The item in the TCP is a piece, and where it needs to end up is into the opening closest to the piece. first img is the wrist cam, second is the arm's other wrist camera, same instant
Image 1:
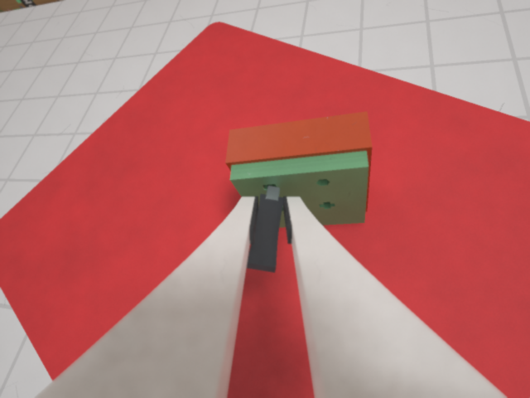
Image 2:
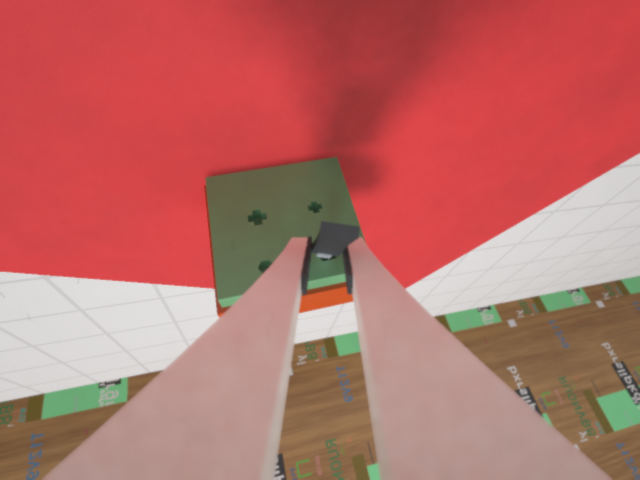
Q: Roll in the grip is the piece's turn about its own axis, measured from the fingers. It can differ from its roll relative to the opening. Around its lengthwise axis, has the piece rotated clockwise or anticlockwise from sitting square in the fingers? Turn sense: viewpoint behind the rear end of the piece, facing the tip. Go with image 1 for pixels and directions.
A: clockwise

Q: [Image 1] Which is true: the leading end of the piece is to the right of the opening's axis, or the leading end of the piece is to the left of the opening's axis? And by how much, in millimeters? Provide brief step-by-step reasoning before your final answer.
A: Tip at [273, 189], opening at [269, 187]
Gap along the axis ≈ 1.2 mm
Pushed straight in, it lands at [273, 187]
Its miss has a component of 3.8 px to the right
Scale that way ≈ 1.97 px/mm
Offset = 3.8 / 1.97 = 1.9 mm
So: 1.9 mm right

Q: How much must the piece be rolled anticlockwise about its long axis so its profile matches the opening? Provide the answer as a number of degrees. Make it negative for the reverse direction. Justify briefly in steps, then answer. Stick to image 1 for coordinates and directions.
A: Across its tip, its midline runs from [267, 188] to [279, 190]
Matched to the opening, that would run from [267, 190] to [279, 189]
So it's rolled about 19° clockwise
So: 19

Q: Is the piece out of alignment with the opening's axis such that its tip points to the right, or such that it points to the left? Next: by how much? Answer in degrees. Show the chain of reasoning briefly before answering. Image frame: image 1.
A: Tip at [273, 189]
30 mm back along its center line: [266, 234]
If it were straight, that would be at [271, 246]
The difference has a component of 5.5 px to the left
At about 2.23 px/mm, that's 5.5 / 2.23 = 2.5 mm
Its rear end leans asin(2.5 / 30) = 5° that way, so its tip points to the right
So: 5° right

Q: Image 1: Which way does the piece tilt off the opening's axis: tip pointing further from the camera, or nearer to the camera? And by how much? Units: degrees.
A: 20° further

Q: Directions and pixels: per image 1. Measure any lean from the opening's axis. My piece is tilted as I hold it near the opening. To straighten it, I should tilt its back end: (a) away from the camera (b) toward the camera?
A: a

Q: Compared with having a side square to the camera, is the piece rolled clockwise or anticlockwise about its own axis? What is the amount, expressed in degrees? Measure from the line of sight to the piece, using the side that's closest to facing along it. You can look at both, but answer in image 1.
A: Can't tell exactly from this view: probably between 17° clockwise and 21° anticlockwise. A closer look or another angle would help.
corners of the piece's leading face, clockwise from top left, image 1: [267, 185], [280, 187], [279, 193], [266, 191]
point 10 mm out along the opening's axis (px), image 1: [268, 204]
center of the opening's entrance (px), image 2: [328, 254]
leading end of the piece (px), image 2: [323, 252]
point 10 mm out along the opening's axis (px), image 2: [329, 243]
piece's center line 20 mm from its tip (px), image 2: [329, 244]
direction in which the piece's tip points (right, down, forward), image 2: [-0.11, 0.18, 0.98]
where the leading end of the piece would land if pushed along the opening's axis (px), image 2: [323, 254]

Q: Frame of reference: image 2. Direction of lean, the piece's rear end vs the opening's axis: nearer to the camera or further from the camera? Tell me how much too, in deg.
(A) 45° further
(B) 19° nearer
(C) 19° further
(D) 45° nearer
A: B

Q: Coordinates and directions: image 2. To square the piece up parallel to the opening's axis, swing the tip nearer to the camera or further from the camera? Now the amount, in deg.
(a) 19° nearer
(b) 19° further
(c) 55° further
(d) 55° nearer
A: a
